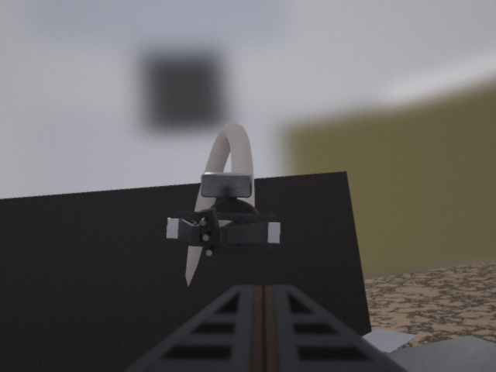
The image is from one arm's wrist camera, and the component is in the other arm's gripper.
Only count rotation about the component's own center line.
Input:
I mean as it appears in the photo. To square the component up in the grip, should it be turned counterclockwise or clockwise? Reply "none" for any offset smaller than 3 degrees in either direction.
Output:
Clockwise
